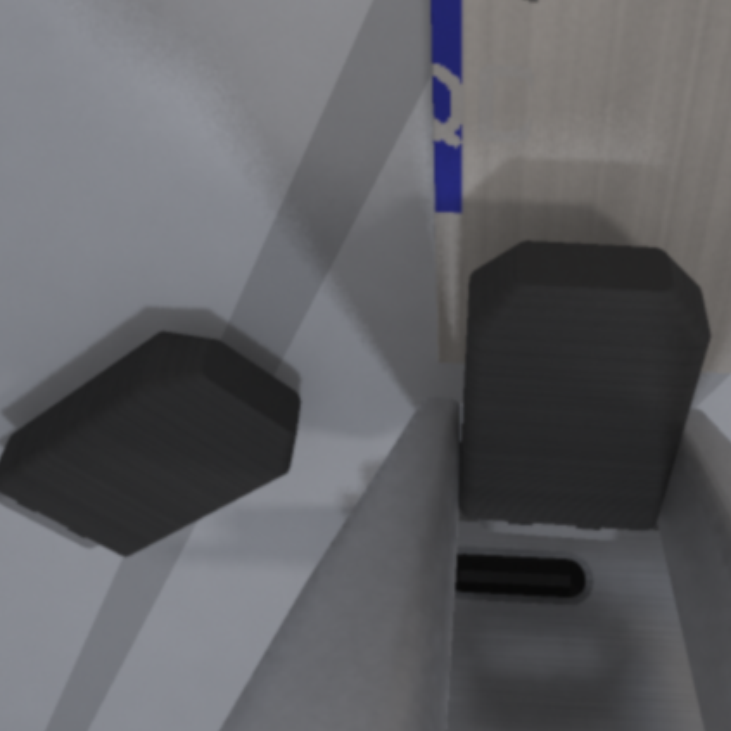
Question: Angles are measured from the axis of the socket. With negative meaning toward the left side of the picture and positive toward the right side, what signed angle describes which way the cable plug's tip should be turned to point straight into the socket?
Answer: +1.8°

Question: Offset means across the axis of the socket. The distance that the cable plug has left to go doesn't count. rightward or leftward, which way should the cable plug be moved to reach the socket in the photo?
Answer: leftward

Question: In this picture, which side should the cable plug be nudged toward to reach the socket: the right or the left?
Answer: It should be nudged toward the left.
